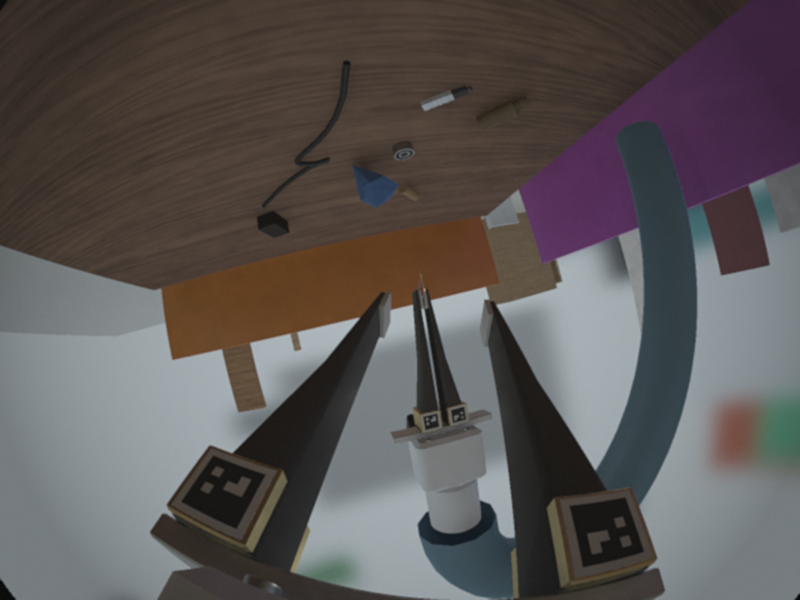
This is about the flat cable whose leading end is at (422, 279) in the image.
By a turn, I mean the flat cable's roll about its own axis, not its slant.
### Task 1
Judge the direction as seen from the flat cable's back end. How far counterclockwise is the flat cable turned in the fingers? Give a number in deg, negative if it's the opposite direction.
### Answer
6.4
